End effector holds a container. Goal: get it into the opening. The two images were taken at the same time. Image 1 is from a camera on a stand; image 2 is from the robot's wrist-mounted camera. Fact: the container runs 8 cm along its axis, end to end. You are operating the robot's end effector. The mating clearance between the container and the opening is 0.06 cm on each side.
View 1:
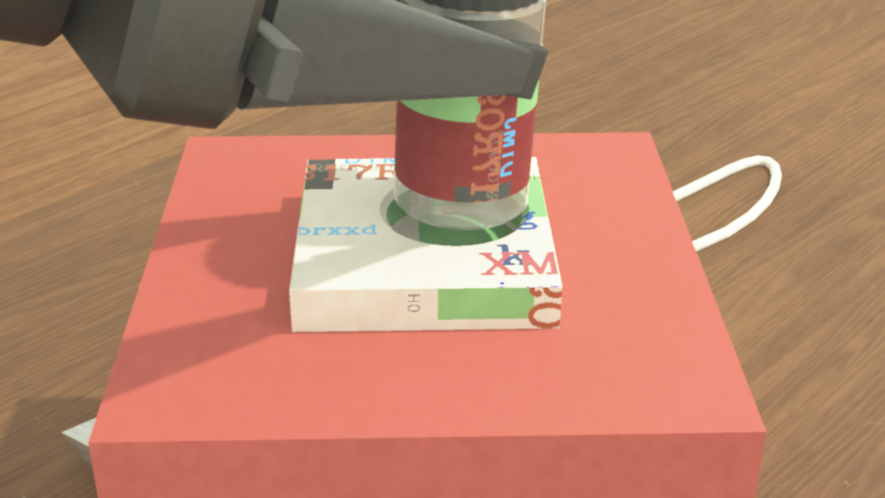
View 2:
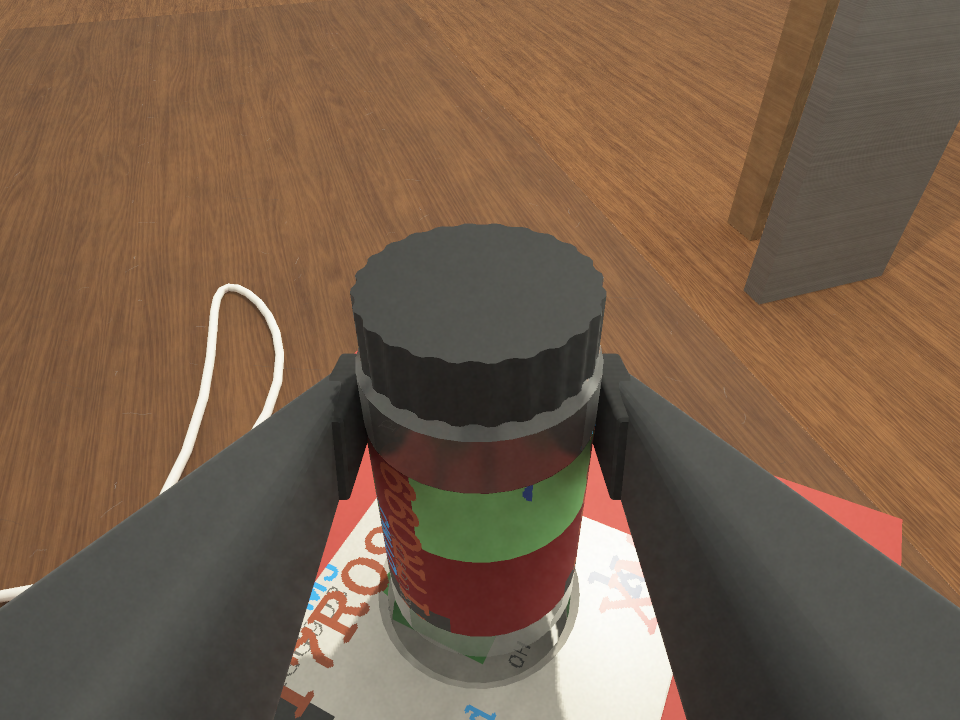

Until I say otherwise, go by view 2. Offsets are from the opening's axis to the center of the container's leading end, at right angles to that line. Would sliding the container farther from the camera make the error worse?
Yes
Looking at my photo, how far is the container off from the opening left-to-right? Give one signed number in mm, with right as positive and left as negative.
+0.8 mm
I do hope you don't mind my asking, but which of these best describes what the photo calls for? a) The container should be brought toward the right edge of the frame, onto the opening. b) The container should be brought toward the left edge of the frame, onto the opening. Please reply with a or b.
b
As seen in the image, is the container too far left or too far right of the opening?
Too far right
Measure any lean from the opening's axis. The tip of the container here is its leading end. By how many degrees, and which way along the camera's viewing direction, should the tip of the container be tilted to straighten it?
3° away from the camera
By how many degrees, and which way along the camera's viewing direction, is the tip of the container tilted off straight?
3° toward the camera
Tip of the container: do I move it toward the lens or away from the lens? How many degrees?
Away from the lens, 3°
